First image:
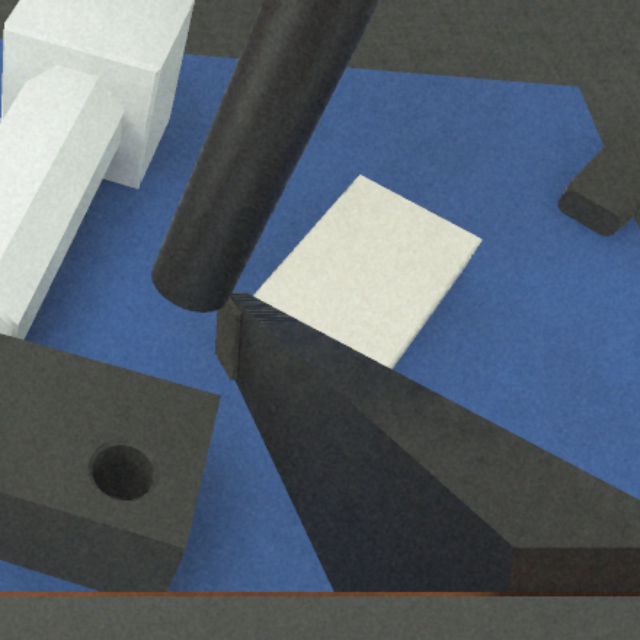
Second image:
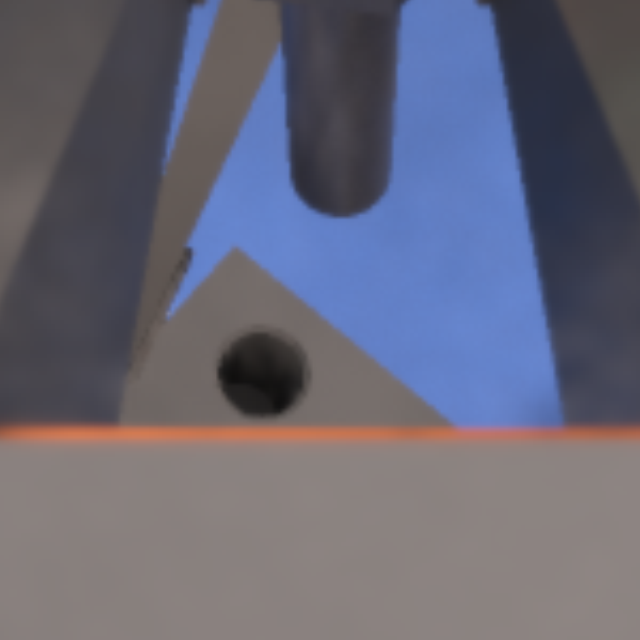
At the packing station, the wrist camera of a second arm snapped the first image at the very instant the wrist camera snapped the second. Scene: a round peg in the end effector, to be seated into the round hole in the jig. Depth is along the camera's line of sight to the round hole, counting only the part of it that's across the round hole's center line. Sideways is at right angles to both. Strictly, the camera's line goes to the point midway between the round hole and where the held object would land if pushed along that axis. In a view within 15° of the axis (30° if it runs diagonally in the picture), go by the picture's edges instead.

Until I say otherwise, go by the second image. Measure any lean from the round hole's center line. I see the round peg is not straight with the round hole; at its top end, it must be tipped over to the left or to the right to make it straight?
It must be tipped to the right.
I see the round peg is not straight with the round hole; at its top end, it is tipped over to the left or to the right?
It is tipped to the left.
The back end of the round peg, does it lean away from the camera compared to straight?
No
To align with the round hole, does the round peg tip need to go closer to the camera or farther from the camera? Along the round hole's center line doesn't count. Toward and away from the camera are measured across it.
closer
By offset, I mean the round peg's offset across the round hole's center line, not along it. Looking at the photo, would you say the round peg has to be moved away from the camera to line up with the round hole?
No
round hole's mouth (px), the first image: (123, 470)
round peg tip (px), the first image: (190, 282)
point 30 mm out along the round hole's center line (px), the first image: (146, 381)
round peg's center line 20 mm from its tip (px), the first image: (243, 168)
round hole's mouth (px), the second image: (262, 372)
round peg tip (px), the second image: (340, 169)
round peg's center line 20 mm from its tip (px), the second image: (340, 96)
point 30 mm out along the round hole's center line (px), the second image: (301, 290)
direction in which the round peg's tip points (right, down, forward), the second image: [0.00, 0.49, 0.87]
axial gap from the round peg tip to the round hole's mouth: 58.7 mm
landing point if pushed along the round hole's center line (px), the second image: (257, 350)
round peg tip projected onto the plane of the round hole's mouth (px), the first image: (133, 482)
